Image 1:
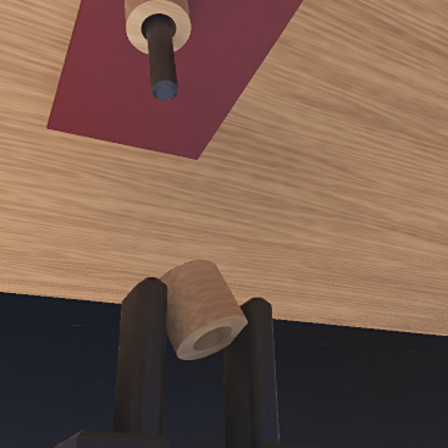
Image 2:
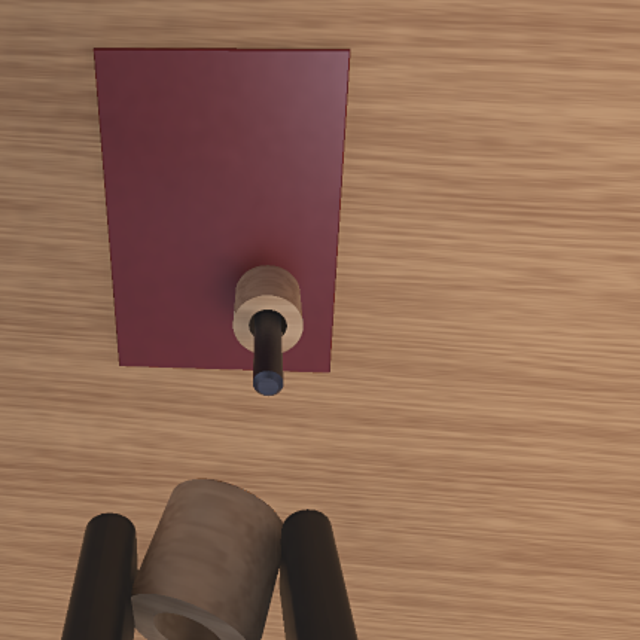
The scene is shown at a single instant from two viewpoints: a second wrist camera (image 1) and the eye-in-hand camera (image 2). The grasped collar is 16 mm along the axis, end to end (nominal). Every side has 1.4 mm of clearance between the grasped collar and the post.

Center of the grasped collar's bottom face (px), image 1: (183,282)
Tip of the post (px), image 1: (165,94)
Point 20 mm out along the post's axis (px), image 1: (171,156)
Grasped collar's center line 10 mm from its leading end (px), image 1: (201,316)
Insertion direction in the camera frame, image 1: [-0.11, -0.89, 0.44]
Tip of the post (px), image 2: (268,387)
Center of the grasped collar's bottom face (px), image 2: (228,516)
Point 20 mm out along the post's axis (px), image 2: (268,455)
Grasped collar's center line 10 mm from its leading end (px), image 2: (204,586)
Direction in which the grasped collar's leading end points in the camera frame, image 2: [0.32, -0.54, 0.78]
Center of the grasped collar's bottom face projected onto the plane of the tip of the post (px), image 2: (240,334)
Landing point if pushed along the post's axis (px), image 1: (168,133)
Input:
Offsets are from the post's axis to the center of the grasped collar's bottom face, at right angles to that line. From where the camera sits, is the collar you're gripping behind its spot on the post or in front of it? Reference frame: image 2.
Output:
In front
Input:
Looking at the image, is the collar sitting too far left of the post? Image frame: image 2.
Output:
Yes
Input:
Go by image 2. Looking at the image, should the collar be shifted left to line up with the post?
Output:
No
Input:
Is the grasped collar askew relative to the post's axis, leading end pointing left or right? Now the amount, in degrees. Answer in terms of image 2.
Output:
15.0° right
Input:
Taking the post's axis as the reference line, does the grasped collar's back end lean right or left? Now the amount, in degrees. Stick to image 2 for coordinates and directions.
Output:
15.0° left
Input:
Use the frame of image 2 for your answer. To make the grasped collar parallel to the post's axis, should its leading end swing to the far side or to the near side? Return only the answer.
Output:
Far side
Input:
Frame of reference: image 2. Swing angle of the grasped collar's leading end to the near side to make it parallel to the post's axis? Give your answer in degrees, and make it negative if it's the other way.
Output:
-12.4
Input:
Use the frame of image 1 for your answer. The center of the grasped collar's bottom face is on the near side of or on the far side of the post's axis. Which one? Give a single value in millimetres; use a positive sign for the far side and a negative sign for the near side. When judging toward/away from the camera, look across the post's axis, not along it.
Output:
14.7
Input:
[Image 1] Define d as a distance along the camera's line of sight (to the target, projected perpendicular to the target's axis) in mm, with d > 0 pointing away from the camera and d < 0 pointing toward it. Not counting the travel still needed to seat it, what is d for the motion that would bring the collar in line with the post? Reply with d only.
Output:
-14.7
